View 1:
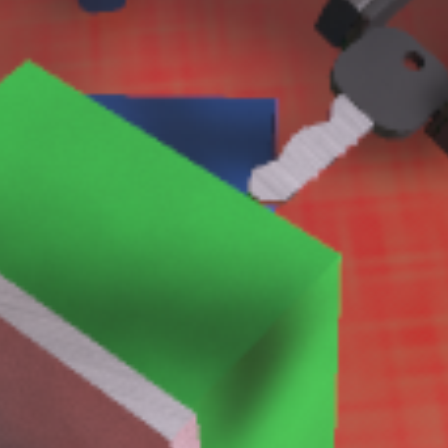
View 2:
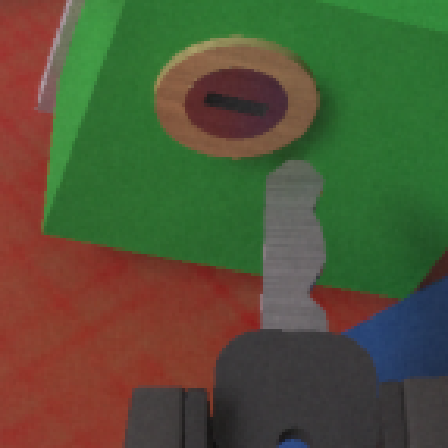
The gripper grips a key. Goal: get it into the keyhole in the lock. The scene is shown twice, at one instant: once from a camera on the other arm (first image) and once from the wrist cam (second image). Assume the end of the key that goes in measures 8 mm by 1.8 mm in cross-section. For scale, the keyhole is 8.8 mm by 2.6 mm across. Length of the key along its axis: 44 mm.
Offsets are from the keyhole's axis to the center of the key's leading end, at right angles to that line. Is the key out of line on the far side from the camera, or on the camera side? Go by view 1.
On the far side from the camera, 2.3 mm.
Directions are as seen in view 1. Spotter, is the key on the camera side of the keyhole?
No
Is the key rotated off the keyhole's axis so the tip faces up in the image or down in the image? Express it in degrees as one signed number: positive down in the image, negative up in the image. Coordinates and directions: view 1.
-3
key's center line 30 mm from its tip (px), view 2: (295, 367)
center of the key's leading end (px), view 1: (252, 197)
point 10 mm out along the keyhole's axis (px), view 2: (237, 161)
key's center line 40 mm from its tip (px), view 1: (409, 67)
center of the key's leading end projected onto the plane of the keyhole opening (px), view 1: (213, 235)
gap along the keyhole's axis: 9.7 mm
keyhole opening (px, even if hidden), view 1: (251, 264)
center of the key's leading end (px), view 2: (297, 164)
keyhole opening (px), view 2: (236, 104)
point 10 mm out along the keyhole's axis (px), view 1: (290, 225)
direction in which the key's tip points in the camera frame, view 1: [-0.68, 0.61, -0.40]
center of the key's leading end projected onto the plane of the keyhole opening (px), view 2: (293, 109)
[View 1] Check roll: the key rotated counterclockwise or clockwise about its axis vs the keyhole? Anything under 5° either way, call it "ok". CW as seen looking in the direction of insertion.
counterclockwise
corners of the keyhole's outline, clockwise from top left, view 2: (207, 91), (270, 104), (263, 117), (201, 103)
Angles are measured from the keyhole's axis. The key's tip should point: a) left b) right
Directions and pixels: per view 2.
a
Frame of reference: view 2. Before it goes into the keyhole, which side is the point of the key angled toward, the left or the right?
It's angled toward the right.
